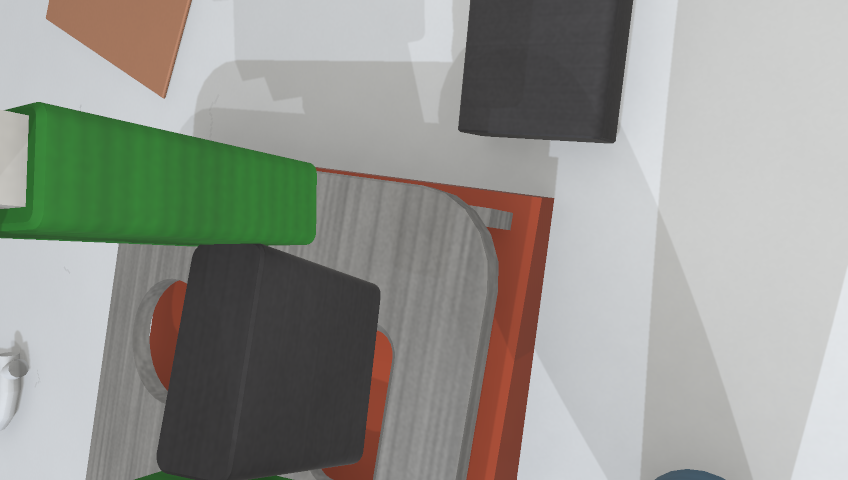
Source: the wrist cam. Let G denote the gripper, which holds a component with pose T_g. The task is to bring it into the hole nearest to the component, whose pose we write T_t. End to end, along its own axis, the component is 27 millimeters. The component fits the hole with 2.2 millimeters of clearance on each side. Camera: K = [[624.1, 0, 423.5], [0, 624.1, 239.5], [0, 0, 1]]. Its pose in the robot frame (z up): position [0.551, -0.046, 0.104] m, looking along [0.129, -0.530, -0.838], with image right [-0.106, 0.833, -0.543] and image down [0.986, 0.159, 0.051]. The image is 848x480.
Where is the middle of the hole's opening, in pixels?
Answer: (342, 409)
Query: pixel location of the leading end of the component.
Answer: (341, 368)
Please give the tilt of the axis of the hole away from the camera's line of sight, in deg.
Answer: 41 deg
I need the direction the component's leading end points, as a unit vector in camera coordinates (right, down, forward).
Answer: [0.42, 0.24, 0.88]
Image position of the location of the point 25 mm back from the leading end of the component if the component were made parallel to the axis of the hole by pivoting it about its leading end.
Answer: (197, 397)
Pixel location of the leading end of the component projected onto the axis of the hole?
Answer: (282, 426)
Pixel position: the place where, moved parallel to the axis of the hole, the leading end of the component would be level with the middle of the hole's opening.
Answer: (398, 357)
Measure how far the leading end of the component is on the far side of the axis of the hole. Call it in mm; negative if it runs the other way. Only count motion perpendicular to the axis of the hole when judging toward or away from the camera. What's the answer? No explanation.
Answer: -13.9
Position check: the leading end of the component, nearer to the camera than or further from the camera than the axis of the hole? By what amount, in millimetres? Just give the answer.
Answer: nearer, 13.9 mm
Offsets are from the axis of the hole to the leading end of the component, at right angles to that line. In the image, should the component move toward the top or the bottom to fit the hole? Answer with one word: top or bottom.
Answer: bottom
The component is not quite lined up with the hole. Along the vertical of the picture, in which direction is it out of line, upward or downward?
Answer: Upward
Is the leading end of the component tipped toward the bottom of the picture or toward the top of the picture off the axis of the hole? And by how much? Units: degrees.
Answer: down, 9 deg
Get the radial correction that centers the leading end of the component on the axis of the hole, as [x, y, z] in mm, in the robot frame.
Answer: [11.7, -9.6, 1.2]
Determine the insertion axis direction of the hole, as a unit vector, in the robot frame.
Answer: [0.10, 0.00, -0.99]
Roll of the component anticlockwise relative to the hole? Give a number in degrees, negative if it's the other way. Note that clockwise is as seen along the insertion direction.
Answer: 10
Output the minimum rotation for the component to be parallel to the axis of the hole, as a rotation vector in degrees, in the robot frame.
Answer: [4, 12, 0]
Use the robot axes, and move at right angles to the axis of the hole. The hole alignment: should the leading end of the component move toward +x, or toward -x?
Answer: +x
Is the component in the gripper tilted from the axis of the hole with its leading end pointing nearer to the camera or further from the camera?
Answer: further
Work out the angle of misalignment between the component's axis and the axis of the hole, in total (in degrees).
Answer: 13 deg
